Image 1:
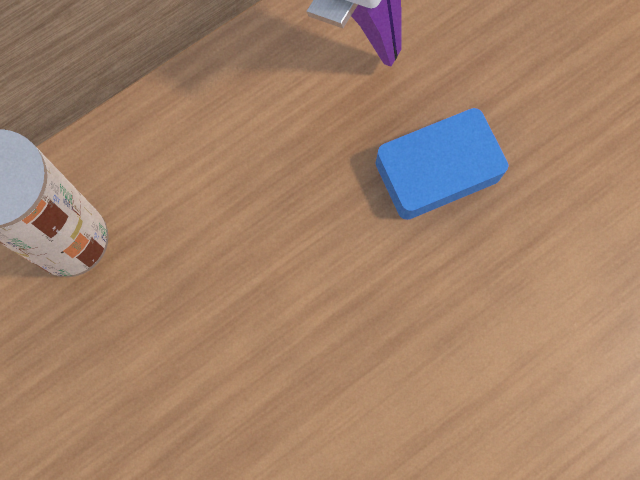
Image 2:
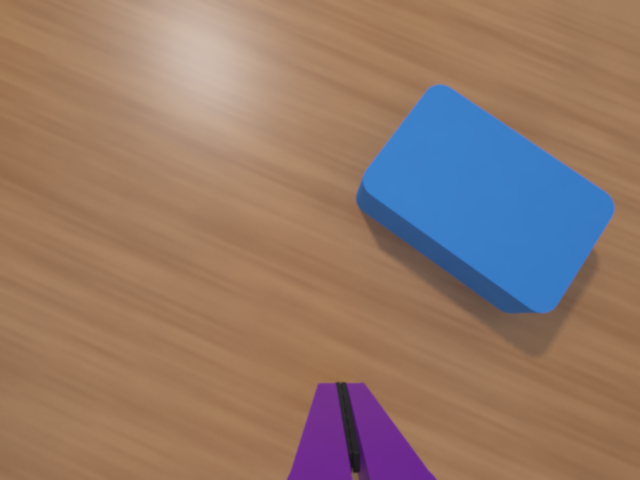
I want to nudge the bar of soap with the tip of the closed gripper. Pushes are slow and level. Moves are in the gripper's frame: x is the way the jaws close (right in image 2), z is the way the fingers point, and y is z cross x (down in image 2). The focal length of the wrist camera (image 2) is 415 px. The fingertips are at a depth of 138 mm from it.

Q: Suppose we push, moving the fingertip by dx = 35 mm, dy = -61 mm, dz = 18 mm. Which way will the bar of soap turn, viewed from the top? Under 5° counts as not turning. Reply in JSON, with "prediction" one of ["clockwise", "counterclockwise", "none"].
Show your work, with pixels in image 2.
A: The push goes from (340, 389) to (433, 203).
In image 2, it goes mostly up.
The center of mass is at (475, 202). Projected to the push's height, it's at (479, 199).
The push's line passes left of the center of mass.
Pushing up, left of the center of mass, turns it clockwise.
Answer: {"prediction": "clockwise"}
